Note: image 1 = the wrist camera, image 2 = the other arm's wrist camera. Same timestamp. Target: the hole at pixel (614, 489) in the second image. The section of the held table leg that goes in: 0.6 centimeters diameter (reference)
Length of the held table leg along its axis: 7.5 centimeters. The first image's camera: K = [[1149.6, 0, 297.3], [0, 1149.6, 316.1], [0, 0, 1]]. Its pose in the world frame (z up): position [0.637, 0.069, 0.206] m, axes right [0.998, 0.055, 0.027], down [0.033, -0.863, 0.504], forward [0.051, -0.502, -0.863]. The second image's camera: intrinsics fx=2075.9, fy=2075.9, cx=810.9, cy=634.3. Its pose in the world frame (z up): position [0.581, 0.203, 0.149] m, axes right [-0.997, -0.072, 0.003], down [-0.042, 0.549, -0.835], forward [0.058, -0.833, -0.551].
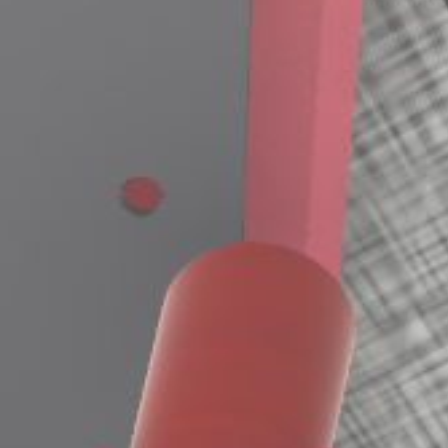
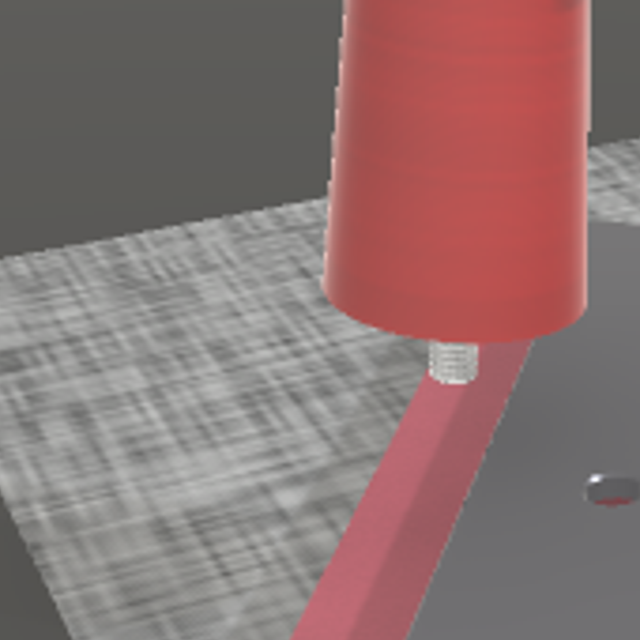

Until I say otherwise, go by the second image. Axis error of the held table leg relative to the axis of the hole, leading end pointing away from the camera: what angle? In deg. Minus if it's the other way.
-2
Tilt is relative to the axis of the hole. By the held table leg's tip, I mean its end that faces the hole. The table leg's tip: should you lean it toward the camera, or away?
away
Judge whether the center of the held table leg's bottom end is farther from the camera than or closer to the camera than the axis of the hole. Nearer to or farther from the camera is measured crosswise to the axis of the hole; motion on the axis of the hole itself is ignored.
farther
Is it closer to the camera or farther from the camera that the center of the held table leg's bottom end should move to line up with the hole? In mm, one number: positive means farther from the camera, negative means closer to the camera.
-17
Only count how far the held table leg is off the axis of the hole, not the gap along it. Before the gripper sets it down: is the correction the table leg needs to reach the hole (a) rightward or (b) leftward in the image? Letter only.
a
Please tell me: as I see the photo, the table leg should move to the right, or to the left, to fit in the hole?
To the right
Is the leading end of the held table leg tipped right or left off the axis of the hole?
left
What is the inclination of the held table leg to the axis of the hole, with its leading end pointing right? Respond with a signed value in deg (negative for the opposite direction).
-7
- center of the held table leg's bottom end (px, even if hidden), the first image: (266, 291)
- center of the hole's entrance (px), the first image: (141, 197)
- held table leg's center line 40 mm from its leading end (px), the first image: (233, 439)
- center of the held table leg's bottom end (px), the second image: (452, 374)
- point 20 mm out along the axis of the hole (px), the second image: (605, 337)
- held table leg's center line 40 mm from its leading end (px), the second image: (466, 53)
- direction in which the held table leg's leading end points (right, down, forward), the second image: [-0.12, 0.85, 0.51]
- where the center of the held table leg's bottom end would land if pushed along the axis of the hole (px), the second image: (458, 432)
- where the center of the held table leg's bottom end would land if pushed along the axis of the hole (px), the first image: (266, 269)
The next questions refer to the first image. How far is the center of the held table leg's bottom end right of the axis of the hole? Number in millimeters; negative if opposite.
23
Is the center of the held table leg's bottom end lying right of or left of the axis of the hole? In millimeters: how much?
right, 23 mm
